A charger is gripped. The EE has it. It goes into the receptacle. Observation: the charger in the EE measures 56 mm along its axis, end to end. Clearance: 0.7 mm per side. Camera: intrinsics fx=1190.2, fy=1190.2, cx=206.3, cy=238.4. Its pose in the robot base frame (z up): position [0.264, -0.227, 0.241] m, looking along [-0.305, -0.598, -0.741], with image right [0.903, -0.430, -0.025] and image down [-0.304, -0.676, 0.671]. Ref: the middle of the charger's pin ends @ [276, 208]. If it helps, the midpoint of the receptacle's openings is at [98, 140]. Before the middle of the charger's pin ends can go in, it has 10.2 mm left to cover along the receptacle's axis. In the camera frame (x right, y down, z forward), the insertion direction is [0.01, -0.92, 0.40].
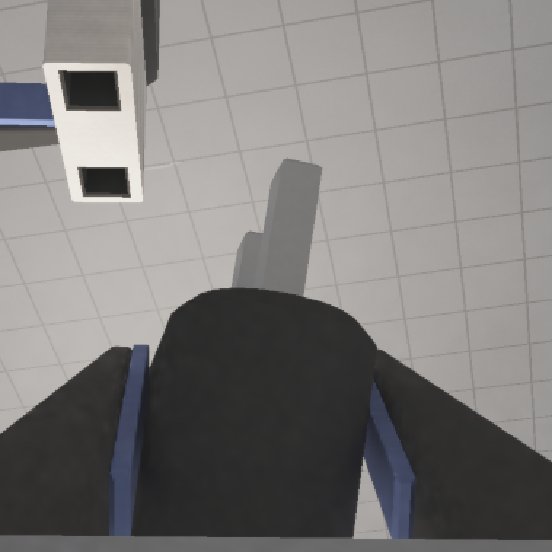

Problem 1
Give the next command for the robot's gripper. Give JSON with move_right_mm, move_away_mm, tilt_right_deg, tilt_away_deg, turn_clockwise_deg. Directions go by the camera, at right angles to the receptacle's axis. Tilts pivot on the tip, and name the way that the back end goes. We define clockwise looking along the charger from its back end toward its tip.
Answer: {"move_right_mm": -20.0, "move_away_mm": 4.1, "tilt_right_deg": 9, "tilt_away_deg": -4, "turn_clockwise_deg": -7}
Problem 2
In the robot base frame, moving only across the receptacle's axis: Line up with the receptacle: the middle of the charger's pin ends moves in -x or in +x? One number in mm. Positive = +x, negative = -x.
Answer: -19.6
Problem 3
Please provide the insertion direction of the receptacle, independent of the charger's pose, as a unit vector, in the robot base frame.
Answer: [0.16, 0.38, -0.91]
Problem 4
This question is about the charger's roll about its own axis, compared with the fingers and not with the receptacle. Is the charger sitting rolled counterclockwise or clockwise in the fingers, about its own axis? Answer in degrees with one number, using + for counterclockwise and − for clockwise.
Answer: -7
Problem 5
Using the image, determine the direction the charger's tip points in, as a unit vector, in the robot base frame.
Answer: [0.33, 0.35, -0.87]
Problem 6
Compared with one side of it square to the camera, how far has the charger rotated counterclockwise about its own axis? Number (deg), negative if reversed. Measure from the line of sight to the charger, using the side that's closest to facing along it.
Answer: -7
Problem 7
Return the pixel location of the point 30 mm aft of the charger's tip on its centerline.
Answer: [232, 484]
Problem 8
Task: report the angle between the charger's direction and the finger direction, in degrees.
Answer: 58°
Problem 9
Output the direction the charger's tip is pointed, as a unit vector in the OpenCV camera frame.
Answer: [0.17, -0.93, 0.34]
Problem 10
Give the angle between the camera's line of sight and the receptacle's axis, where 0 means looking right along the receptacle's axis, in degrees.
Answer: 62°
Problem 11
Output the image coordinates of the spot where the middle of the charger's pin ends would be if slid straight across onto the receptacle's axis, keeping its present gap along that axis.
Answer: [94, 221]
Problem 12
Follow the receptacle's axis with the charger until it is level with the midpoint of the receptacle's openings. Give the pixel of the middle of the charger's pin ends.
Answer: [275, 126]
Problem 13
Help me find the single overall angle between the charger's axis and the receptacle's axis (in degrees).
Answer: 10°
